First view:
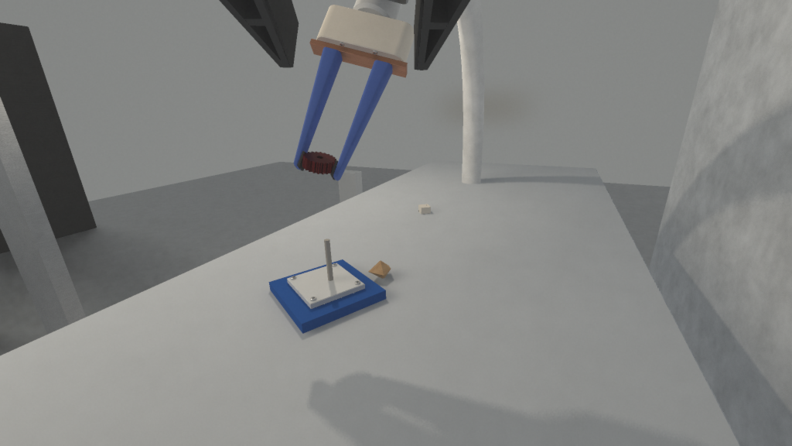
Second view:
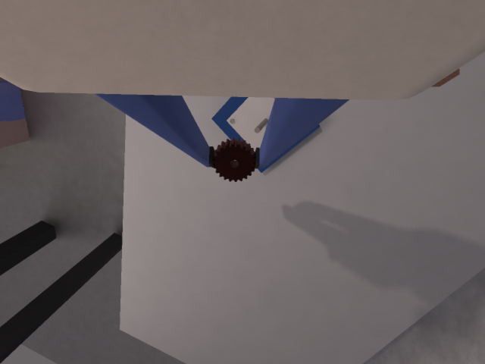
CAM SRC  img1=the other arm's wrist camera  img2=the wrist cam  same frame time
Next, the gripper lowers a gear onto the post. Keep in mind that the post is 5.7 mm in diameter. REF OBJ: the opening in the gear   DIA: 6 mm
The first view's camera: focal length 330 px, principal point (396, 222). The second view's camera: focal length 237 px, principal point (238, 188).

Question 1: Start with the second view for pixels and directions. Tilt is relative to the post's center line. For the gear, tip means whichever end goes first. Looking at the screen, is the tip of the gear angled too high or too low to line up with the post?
Too high
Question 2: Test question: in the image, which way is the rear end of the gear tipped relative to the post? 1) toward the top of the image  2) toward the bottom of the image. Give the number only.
2
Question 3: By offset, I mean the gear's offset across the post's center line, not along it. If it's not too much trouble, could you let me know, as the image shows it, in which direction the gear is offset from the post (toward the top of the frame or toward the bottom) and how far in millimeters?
Toward the bottom of the frame, 2.1 mm
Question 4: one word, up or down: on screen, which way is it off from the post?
down
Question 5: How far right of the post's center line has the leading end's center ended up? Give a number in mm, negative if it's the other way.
-0.1
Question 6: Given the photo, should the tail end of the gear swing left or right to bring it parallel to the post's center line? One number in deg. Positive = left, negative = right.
15
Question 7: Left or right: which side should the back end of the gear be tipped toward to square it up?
Left
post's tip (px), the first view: (326, 239)
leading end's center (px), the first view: (318, 167)
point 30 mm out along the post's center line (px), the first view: (324, 211)
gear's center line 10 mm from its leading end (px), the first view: (320, 157)
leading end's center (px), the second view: (234, 157)
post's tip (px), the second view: (257, 130)
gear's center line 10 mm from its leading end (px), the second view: (234, 163)
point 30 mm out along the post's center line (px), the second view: (249, 138)
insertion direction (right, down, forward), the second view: [0.28, -0.45, 0.85]
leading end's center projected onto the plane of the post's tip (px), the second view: (256, 132)
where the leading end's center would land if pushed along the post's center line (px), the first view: (326, 240)
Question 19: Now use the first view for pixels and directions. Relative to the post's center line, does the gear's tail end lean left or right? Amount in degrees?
right, 11 degrees
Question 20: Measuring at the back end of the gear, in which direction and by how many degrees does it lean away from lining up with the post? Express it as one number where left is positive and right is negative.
-11°
